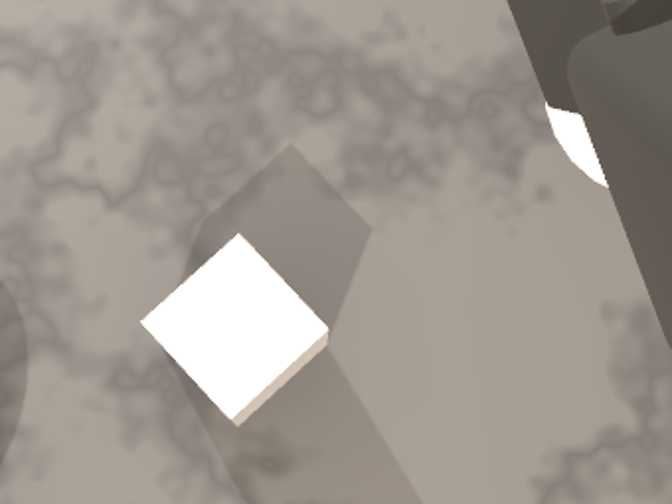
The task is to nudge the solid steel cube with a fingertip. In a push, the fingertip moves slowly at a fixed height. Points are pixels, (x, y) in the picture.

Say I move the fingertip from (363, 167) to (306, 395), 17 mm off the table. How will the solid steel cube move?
It slides, and turns clockwise by about 50° (seen from above).
